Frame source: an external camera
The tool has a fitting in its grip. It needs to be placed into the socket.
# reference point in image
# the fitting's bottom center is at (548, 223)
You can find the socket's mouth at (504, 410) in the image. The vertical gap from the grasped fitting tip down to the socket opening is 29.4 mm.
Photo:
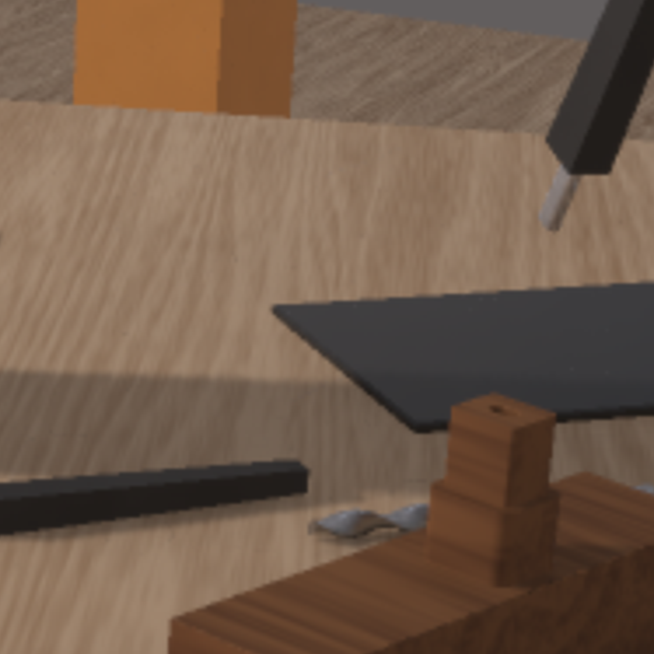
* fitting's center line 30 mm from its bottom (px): (623, 50)
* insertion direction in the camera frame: [-0.04, 0.89, 0.45]
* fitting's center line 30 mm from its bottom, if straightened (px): (570, 17)
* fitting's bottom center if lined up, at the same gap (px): (523, 221)
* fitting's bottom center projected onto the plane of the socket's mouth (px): (528, 413)
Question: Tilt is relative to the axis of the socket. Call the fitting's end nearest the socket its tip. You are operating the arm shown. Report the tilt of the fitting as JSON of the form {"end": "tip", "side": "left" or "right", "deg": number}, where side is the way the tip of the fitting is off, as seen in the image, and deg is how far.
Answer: {"end": "tip", "side": "left", "deg": 15.0}
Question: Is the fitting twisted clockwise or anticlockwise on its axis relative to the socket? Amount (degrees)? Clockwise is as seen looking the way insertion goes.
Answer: Can't tell exactly from this view: somewhere between 43.0 deg clockwise and 12.0 deg anticlockwise. I'd look again from closer, or from another side.
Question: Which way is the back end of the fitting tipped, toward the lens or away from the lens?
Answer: Toward the lens
